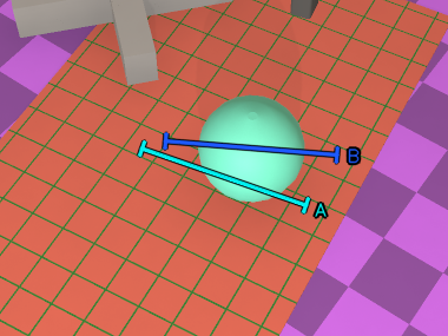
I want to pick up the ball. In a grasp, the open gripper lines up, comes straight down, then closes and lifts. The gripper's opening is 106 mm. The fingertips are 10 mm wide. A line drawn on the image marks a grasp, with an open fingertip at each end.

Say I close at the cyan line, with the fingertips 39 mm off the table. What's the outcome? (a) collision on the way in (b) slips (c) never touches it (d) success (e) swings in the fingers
b
